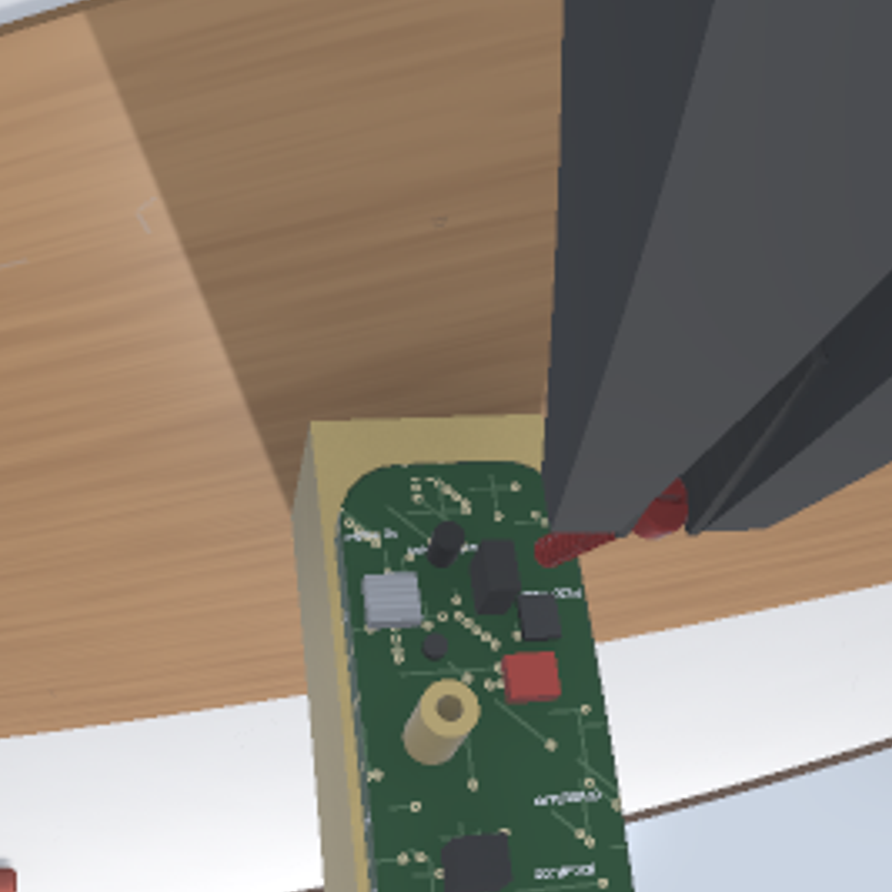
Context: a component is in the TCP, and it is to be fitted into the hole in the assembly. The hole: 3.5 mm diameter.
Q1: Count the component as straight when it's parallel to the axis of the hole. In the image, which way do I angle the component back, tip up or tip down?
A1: Tip down

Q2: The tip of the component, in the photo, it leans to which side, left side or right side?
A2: left
